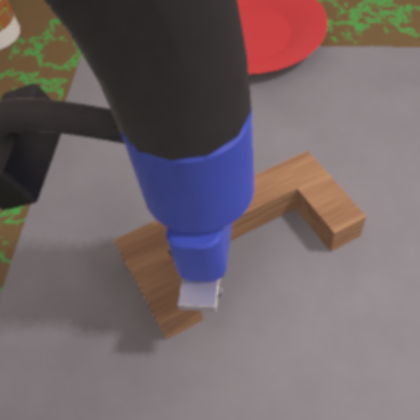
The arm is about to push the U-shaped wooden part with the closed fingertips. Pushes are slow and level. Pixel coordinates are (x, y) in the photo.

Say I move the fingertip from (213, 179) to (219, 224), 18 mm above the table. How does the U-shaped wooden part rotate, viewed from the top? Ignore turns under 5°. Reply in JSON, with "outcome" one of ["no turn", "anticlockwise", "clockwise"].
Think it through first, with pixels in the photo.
In the photo, it goes mostly down.
The center of mass is at (235, 228). Projected to the push's height, it's at (235, 223).
The push's line passes left of the center of mass.
Pushing down, left of the center of mass, turns it counterclockwise.
Answer: {"outcome": "anticlockwise"}
